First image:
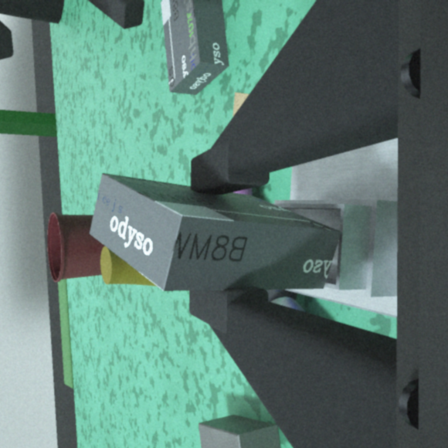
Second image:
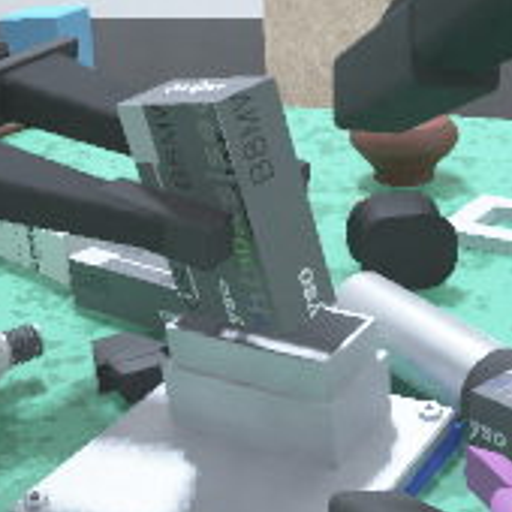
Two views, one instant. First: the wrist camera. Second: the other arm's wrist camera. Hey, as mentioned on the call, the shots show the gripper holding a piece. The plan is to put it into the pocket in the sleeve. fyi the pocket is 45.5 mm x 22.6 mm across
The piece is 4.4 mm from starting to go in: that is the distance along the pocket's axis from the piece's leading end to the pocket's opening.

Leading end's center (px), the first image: [284, 238]
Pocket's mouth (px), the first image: [290, 241]
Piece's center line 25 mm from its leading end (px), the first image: [226, 233]
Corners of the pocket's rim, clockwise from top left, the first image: [255, 207], [341, 208], [336, 285], [251, 267]
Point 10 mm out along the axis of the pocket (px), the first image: [266, 240]
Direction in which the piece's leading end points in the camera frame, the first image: [0.77, 0.06, 0.63]
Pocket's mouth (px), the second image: [269, 322]
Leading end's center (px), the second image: [257, 307]
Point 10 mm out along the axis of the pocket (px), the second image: [265, 287]
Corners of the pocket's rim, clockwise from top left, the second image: [172, 325], [222, 287], [368, 318], [323, 361]
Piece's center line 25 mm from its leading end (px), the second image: [229, 217]
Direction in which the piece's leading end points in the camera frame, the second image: [0.24, 0.88, 0.40]
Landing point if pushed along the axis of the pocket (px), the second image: [259, 322]
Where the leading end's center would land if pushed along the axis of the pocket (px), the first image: [295, 238]
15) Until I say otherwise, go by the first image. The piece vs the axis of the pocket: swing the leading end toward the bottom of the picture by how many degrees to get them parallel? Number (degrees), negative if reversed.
-2
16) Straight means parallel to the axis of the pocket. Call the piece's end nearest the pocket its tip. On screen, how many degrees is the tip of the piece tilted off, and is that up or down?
2°, down
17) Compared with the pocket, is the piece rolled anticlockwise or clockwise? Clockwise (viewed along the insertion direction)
Clockwise
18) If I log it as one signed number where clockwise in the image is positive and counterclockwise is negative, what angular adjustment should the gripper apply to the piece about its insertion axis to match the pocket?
-15°
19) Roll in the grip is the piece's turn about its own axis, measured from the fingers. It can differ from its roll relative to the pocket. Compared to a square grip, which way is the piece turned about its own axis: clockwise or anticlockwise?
Clockwise
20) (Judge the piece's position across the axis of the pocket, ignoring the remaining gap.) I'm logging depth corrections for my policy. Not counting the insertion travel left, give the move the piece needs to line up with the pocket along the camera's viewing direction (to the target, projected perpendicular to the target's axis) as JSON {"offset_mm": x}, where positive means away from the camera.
{"offset_mm": 2.3}
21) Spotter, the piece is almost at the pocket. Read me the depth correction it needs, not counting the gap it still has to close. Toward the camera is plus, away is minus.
-2.3 mm
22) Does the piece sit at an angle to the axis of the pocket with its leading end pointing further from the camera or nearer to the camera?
Further
